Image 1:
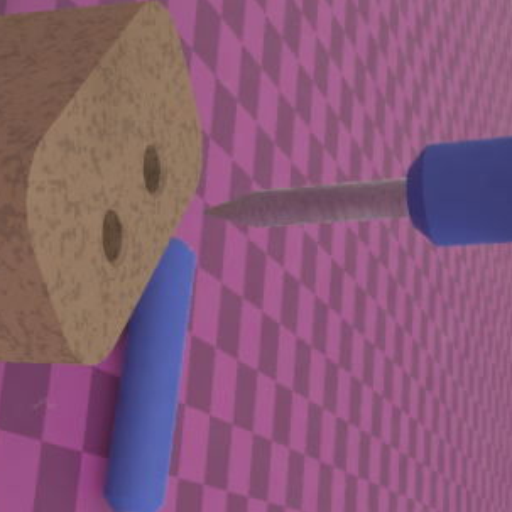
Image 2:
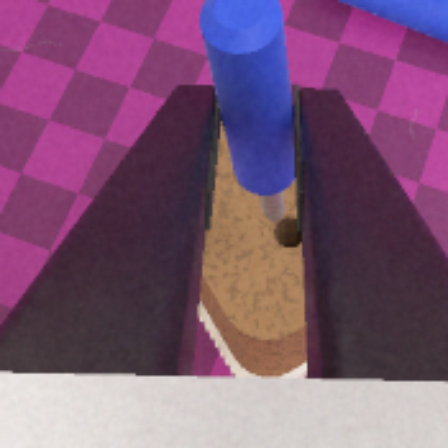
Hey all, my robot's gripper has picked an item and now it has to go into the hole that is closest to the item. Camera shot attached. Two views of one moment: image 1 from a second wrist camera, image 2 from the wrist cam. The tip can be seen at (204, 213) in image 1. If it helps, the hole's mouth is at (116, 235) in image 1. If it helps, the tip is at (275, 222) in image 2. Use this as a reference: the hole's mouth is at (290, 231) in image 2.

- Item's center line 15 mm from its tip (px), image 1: (345, 202)
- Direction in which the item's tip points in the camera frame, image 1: [-0.91, 0.09, 0.41]
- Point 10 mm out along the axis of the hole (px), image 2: (290, 210)
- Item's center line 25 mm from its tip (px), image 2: (265, 161)
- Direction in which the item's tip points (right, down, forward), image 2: [0.06, 0.50, 0.86]
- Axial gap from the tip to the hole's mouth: 12 mm
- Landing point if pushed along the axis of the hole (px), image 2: (276, 246)
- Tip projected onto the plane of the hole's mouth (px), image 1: (103, 214)
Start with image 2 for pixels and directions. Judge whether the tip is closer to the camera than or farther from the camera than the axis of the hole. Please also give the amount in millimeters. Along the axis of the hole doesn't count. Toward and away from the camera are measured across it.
3 mm closer
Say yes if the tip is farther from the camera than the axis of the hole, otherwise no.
No
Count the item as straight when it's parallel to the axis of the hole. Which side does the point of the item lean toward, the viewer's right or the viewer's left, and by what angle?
The viewer's right, 3°
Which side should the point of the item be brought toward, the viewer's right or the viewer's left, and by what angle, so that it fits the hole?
The viewer's left, 3°
